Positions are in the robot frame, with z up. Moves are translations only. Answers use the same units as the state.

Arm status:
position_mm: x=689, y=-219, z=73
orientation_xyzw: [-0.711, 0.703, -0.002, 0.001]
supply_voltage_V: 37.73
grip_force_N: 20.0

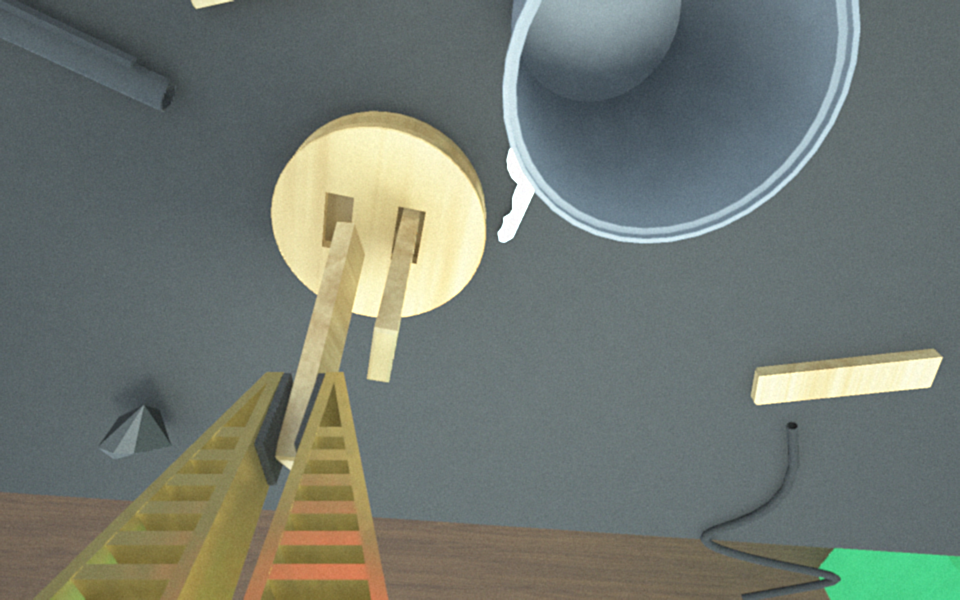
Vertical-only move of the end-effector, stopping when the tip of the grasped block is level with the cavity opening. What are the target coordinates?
x=689, y=-219, z=66

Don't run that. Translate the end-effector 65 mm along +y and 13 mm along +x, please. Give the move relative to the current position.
x=13, y=65, z=0

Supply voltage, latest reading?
37.73 V
